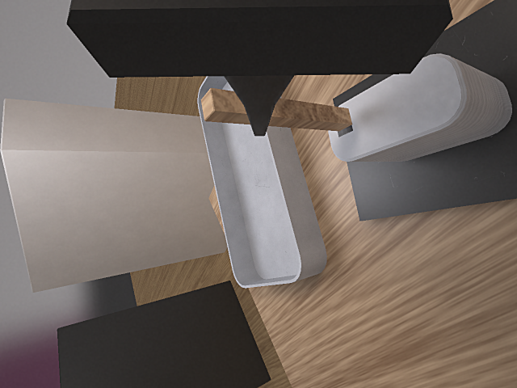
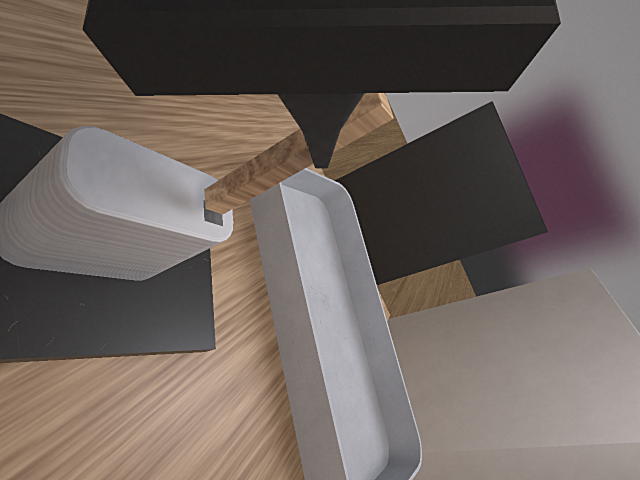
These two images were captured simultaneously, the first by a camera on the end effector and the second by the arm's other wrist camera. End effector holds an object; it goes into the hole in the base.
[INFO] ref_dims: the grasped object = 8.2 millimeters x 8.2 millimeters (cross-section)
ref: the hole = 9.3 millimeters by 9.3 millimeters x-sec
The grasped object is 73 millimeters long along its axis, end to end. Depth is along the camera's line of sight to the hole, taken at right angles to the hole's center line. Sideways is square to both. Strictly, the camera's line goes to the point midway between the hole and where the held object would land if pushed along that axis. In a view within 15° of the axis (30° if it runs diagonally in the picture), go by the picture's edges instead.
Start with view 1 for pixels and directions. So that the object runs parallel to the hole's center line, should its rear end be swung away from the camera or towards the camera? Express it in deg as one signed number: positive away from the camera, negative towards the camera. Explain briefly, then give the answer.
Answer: Tip at [344, 120]
50 mm back along its center line: [261, 110]
If it were straight, that would be at [260, 109]
The difference has a component of 0.3 px towards the camera
At about 1.5 px/mm, that's 0.3 / 1.5 = 0.2 mm
Its rear end leans asin(0.2 / 50) = 0° that way
Answer: 0
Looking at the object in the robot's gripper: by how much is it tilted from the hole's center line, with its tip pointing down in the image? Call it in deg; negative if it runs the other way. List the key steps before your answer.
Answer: Tip at [344, 120]
50 mm back along its center line: [261, 110]
If it were straight, that would be at [260, 109]
The difference has a component of 1.1 px down in the image
At about 2.69 px/mm, that's 1.1 / 2.69 = 0.4 mm
Its rear end leans asin(0.4 / 50) = 0° that way
Answer: 0
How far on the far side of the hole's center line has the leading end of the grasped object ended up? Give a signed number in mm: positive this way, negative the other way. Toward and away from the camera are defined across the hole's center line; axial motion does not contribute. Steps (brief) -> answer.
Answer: View 1: tip at [344, 120], hole at [343, 125]
View 2: tip at [213, 202], hole at [213, 213]
Let g be the gap along the axis, d the offset away from view 1's camera, and s the offset downward in view 1
s ≈ -2.6 mm
In view 1 it looks 0.3 mm out along the axis: 0.62 g + 0.78 d + 0.01 s = 0.3
In view 2 it looks -3.6 mm across the axis (down is positive): 0.91 d - 0.41 s = -3.6
Solving: g = 7.0 mm, d = -5.1 mm
Answer: -5.1
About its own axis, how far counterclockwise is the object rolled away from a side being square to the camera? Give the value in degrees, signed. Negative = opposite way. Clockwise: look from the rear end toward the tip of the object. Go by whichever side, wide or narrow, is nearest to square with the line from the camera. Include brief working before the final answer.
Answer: Across its tip, its midline runs from [342, 112] to [346, 128]
Square to the camera, that would run from [345, 111] to [342, 128]
So it's rolled about 30° counterclockwise
Answer: +30
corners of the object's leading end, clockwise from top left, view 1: [335, 115], [348, 108], [352, 124], [339, 131]
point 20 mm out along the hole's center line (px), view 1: [316, 122]
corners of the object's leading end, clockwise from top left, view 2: [203, 189], [220, 196], [222, 214], [205, 209]
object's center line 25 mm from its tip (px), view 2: [261, 173]
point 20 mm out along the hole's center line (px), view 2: [248, 193]
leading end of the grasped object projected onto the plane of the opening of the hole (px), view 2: [201, 209]
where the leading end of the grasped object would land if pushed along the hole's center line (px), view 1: [352, 121]
